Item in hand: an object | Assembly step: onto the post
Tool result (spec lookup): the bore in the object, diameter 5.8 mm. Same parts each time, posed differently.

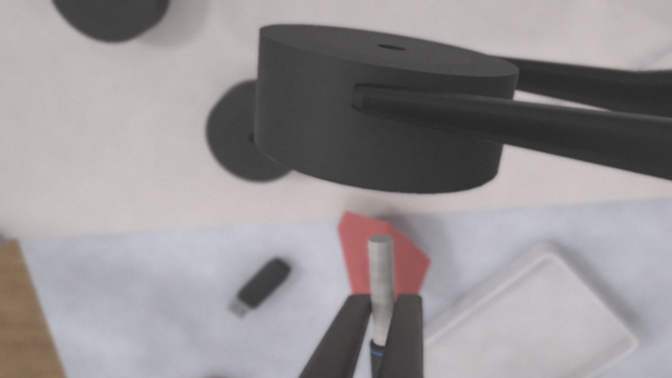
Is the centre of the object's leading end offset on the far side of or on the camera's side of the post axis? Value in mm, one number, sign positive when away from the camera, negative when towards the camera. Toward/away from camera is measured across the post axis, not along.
-1

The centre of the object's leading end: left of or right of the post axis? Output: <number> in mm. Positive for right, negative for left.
0

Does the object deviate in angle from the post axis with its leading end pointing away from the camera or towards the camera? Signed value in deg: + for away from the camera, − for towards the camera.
+3

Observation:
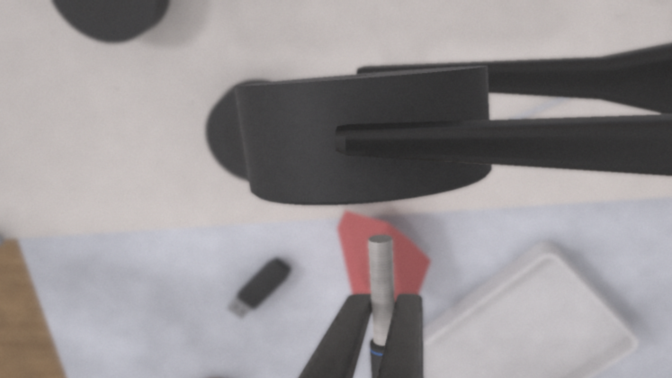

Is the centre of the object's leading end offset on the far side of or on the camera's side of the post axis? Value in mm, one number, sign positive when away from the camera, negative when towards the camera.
-2

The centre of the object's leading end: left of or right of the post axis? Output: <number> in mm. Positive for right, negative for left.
-1

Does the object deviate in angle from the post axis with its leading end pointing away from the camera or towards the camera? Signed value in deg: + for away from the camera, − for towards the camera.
-5
